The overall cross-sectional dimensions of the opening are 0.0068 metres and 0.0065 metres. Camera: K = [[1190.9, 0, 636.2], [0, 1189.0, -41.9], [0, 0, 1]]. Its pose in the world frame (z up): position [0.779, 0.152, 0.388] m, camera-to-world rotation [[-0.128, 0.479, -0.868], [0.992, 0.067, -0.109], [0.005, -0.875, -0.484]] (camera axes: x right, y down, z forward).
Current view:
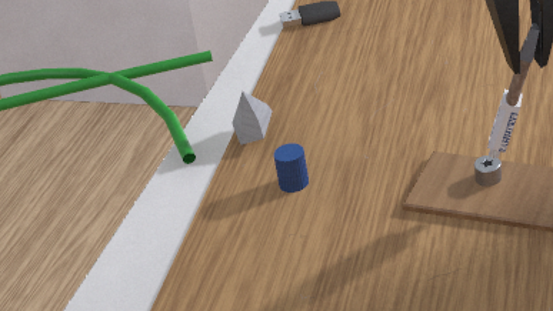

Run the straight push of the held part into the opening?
Not yet. Tilt the held part's rear end 17° to the left and 5° further from the camera, pivoting on its tip. Twist it 11° clockwise, as seen from its rear end. Move the held part 3.3 mm to the left and 6.2 mm further from the camera. Then slide it straight in.
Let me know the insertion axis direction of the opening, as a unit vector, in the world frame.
[0.00, 0.00, -1.00]
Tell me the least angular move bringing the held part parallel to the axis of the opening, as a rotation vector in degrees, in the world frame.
[17, 0, 0]
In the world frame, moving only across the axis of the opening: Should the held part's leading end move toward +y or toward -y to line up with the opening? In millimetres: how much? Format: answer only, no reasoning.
-y, 4.9 mm
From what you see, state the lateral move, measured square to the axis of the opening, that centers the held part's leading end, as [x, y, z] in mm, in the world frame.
[-5.0, -4.9, 0.0]
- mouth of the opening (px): (487, 163)
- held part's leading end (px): (493, 156)
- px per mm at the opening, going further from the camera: 1.2
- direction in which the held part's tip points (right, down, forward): [-0.30, 0.82, 0.49]
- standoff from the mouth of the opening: 9.0 mm
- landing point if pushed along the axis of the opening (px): (494, 169)
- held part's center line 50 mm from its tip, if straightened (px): (488, 75)
